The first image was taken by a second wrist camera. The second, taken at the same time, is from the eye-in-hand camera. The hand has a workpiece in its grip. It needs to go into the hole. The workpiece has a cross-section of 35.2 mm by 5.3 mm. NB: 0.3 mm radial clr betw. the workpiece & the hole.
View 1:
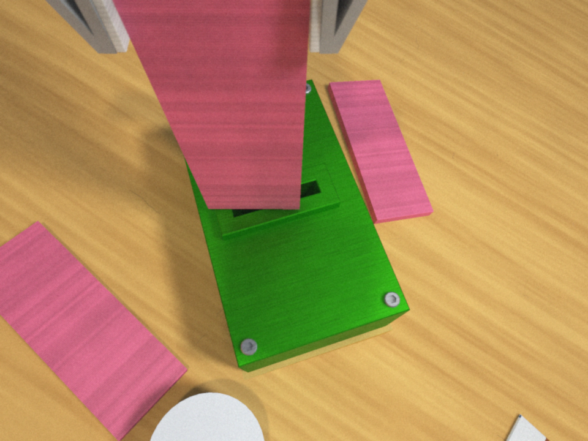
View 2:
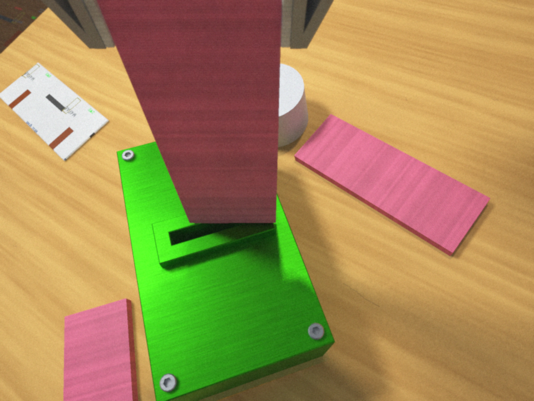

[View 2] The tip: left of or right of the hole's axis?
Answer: right

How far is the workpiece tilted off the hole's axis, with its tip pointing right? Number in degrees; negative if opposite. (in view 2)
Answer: -1

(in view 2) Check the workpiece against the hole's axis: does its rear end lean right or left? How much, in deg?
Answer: 1° right

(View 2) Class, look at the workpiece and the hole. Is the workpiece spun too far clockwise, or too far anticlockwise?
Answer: clockwise

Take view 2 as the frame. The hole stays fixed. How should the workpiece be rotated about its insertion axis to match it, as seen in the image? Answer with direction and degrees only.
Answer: counterclockwise 18 degrees

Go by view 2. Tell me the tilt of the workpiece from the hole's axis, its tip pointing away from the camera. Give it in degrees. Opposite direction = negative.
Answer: -1

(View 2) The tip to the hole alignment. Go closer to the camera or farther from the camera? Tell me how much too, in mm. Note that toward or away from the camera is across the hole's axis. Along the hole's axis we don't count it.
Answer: 0.5 mm closer
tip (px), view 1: (254, 202)
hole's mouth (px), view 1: (275, 197)
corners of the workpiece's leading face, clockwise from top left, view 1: (209, 196), (299, 196), (299, 209), (208, 208)
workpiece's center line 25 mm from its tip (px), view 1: (248, 172)
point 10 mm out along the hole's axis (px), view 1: (275, 186)
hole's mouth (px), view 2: (213, 226)
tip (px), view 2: (233, 217)
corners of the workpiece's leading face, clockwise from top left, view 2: (191, 211), (275, 211), (275, 222), (189, 223)
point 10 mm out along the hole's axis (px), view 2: (209, 215)
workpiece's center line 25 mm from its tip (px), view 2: (227, 184)
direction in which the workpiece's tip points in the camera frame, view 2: [0.01, 0.50, 0.87]
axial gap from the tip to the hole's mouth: 1.7 mm
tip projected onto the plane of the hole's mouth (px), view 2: (233, 219)
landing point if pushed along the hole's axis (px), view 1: (254, 204)

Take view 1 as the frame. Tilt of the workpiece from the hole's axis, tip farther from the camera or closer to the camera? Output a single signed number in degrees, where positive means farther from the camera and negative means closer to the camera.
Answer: 1
